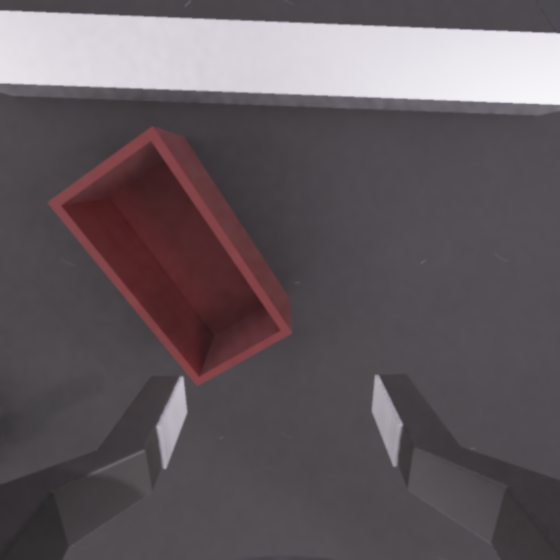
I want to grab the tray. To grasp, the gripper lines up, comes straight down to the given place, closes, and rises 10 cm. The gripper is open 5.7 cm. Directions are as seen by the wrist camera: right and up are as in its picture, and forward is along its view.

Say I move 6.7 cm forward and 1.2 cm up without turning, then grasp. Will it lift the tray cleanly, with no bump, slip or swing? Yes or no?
Yes

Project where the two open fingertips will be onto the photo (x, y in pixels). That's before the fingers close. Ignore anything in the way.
(223, 325) and (336, 324)

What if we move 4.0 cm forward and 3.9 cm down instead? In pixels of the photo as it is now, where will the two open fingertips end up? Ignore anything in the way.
(211, 454) and (347, 453)

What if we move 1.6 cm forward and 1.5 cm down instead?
(197, 421) and (360, 420)

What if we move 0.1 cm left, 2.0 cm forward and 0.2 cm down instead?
(197, 380) and (354, 379)

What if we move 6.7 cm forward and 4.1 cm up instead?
(222, 268) and (336, 267)
